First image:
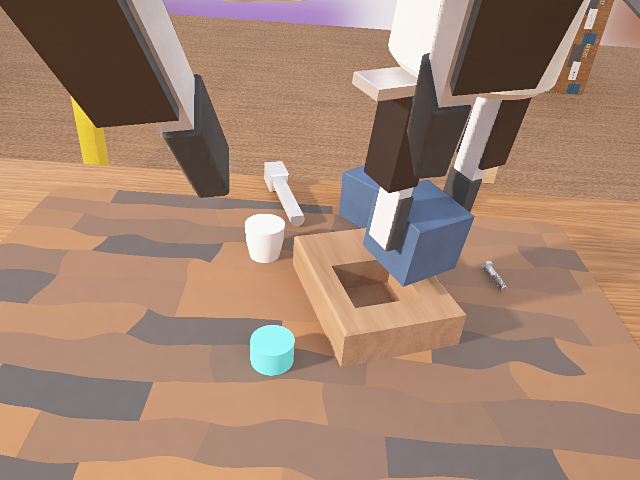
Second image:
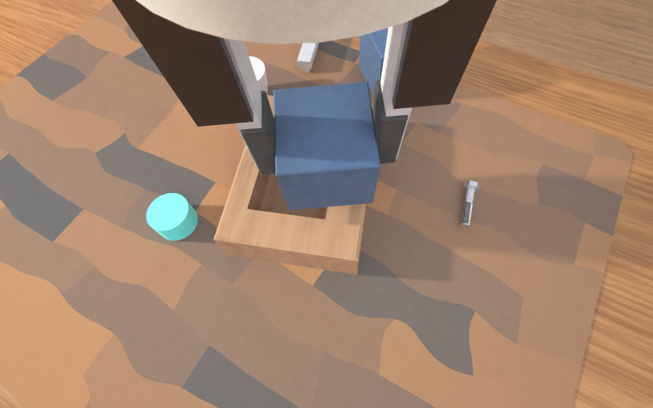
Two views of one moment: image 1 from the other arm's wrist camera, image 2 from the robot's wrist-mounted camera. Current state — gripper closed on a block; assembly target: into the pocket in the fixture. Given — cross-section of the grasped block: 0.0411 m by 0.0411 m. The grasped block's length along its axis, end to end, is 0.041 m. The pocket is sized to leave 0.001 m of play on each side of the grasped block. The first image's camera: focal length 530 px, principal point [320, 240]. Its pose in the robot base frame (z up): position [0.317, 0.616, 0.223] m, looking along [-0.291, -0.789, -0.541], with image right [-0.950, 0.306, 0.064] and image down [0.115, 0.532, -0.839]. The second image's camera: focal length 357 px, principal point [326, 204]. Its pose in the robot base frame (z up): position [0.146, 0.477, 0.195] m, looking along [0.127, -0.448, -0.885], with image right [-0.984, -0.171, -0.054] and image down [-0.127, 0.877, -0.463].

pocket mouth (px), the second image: [294, 180]
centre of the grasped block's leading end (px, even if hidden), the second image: [327, 169]
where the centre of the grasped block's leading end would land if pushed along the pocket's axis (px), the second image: [329, 185]
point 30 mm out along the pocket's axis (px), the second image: [285, 147]
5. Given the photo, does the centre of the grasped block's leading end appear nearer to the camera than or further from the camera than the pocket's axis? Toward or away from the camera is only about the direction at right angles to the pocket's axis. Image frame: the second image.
nearer
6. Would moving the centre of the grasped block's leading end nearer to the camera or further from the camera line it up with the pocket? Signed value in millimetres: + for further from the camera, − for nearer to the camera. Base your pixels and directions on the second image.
+7.2
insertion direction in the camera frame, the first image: [-0.06, 0.84, 0.54]
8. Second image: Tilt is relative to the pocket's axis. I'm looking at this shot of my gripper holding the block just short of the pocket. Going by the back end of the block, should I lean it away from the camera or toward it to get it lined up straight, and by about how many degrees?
Away from the camera, 6.8°
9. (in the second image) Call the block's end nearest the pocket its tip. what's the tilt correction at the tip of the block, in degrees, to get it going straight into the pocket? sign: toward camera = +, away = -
+6.8°
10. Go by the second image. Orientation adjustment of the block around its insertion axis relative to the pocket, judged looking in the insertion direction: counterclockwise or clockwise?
clockwise
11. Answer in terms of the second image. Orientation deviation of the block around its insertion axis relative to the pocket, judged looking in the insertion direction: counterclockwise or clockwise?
counterclockwise
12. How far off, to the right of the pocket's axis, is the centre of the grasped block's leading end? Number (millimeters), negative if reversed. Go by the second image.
+18.8
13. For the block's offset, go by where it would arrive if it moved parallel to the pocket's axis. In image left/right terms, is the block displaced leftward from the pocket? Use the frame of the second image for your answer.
No
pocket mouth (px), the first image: [374, 281]
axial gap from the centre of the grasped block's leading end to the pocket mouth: 15.4 mm
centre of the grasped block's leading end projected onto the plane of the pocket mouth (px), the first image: [404, 277]
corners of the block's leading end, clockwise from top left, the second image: [288, 139], [362, 133], [371, 202], [291, 209]
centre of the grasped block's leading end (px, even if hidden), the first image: [408, 257]
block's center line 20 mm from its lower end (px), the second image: [326, 150]
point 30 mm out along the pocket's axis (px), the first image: [380, 240]
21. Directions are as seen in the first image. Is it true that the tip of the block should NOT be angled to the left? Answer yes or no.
yes
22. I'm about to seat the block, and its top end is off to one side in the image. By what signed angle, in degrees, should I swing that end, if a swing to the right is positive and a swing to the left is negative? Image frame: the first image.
-4.8°
